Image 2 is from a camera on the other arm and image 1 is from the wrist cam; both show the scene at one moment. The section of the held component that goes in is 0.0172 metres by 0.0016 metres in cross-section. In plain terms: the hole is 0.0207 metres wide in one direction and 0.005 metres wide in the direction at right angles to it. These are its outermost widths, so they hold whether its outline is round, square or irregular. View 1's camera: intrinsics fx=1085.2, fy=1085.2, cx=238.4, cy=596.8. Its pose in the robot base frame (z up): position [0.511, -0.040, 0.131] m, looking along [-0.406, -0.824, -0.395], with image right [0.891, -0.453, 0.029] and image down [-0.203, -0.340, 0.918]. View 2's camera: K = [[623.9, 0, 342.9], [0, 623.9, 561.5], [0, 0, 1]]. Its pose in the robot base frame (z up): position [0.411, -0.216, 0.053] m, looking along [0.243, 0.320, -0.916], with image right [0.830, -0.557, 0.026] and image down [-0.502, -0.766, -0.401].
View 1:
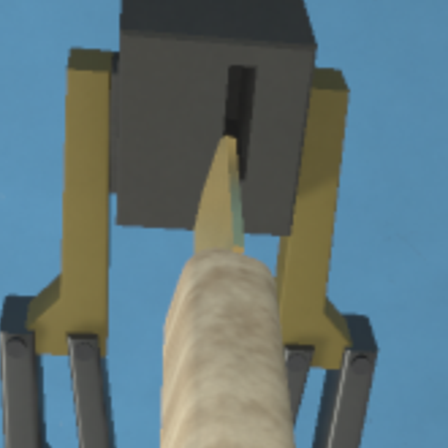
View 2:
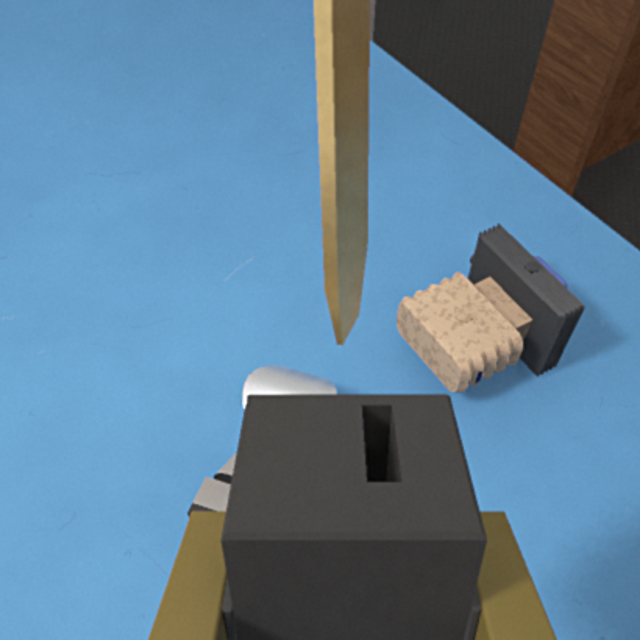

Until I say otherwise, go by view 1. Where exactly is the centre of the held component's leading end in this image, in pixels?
(213, 168)
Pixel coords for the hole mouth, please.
(237, 124)
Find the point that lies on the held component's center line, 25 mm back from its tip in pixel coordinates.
(215, 231)
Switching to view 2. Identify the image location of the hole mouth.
(380, 440)
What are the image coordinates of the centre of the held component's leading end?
(348, 329)
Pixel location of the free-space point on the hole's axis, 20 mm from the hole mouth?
(388, 311)
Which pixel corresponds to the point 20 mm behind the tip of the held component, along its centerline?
(346, 151)
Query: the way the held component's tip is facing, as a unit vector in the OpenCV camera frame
[0.02, 0.73, 0.68]
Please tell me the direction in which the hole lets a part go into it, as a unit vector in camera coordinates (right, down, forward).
[-0.01, 0.70, 0.71]
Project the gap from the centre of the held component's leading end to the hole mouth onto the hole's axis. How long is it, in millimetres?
17.8 mm
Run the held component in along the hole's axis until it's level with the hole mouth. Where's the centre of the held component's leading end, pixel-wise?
(346, 442)
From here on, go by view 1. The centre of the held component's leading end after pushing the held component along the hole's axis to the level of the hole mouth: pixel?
(209, 125)
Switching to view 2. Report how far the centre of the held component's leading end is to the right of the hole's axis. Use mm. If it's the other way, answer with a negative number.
-5.2
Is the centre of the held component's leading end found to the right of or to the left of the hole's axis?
Left
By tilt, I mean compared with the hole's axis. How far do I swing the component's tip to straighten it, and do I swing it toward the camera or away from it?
2°, away from the camera
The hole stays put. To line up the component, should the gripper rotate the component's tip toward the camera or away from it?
Rotate the tip 2° away from the camera.
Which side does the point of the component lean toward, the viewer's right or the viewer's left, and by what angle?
The viewer's right, 2°
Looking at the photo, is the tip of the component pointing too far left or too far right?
It's pointing too far right.
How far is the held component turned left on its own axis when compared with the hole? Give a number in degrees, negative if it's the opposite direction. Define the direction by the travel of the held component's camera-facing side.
14
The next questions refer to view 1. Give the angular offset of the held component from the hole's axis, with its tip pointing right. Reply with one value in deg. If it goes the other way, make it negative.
1
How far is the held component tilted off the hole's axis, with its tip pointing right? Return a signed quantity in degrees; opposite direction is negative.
1
